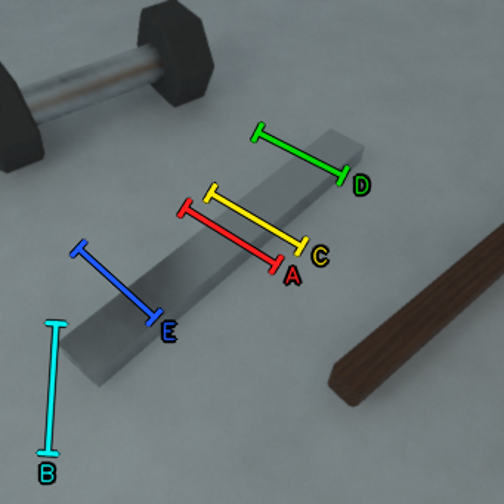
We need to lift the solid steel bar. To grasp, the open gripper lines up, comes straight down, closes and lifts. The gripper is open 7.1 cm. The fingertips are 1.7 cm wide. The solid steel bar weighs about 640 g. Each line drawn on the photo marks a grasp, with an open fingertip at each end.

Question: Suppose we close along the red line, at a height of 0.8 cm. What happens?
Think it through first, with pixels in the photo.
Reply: Open fingertips: (184, 208) and (276, 264)
Way in: clear.
The fingers overlap it by 0.5 cm from their tips.
Width at the pads: 2.8 cm
Once gripped, the pads press on it head-on.
Weight: about 640 g
Center of mass: (233, 237), 0.1 cm horizontally from the middle of where it's gripped
The pads can hold that.
Answer: It's held firmly, and lifts cleanly.
